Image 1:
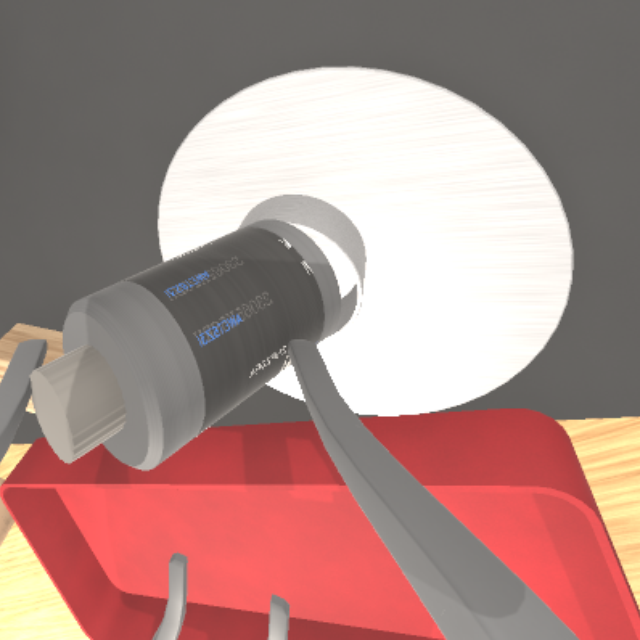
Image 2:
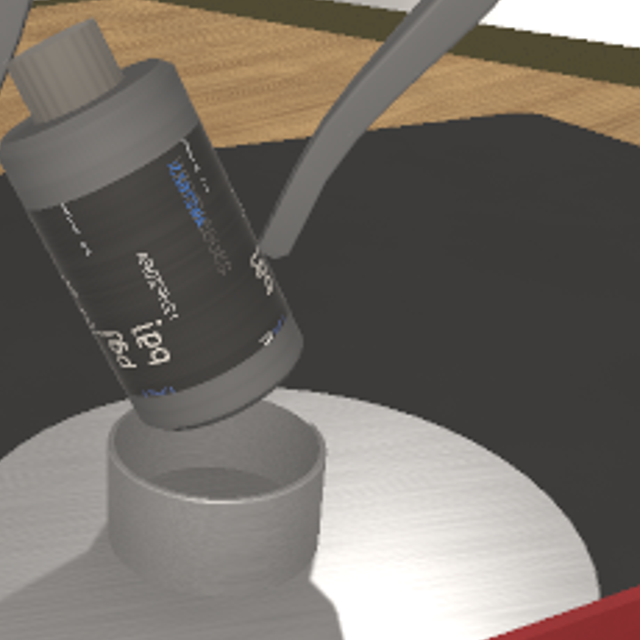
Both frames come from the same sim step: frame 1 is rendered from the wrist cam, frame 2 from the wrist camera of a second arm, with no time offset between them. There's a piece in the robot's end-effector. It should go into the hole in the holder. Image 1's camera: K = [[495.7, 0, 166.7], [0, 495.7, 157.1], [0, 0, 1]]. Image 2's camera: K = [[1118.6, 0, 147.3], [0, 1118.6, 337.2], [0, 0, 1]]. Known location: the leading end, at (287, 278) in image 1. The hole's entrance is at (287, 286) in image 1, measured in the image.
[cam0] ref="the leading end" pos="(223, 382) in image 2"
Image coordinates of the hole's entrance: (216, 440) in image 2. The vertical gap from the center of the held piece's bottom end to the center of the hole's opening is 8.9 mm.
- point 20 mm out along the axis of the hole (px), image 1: (274, 325)
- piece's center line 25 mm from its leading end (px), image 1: (229, 312)
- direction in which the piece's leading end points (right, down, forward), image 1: [0.77, -0.21, 0.61]
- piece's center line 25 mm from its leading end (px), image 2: (171, 280)
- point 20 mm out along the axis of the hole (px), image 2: (220, 353)
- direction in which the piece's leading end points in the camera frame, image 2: [0.44, 0.83, 0.34]
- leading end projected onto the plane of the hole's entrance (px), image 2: (221, 419)
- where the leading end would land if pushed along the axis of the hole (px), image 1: (292, 263)
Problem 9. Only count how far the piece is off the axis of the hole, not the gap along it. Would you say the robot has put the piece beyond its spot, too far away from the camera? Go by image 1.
No
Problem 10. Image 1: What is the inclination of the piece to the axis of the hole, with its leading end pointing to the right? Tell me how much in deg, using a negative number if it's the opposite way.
27
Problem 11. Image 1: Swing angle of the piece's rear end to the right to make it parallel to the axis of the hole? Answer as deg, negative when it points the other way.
27
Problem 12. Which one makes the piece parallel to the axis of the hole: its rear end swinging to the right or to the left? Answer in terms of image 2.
right
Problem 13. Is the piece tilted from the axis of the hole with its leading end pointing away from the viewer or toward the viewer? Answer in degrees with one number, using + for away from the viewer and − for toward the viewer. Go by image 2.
-1
